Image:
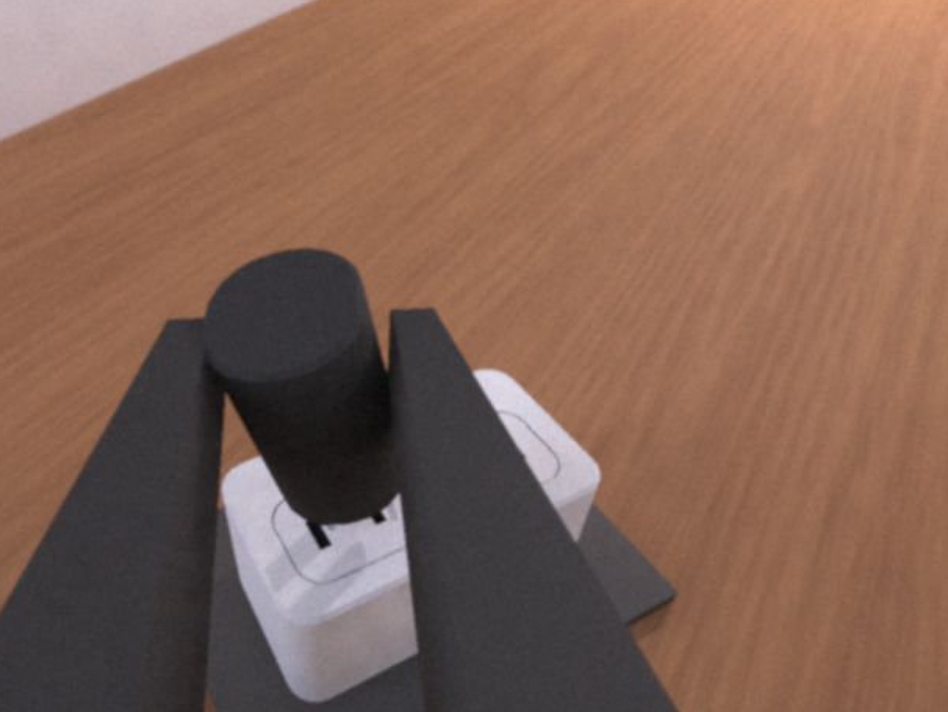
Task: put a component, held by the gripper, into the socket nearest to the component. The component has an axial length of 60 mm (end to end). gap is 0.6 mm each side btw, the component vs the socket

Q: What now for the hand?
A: Swing the component's top 12° right and 6° away from the camera, pivoting on its leading end. Roll it 25° counterclockwise, as seen from its top. Shift the component 3 mm left. Then guide it straight in.
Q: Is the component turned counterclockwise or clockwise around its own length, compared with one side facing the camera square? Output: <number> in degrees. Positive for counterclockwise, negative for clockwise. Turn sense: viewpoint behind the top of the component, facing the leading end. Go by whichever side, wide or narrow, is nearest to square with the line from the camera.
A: -15
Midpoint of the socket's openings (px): (345, 521)
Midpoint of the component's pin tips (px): (362, 512)
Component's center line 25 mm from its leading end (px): (335, 443)
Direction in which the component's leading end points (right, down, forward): [0.23, 0.64, 0.73]
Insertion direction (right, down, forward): [0.03, 0.73, 0.68]
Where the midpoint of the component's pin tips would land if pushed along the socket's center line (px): (362, 521)
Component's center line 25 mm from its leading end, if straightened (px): (363, 430)
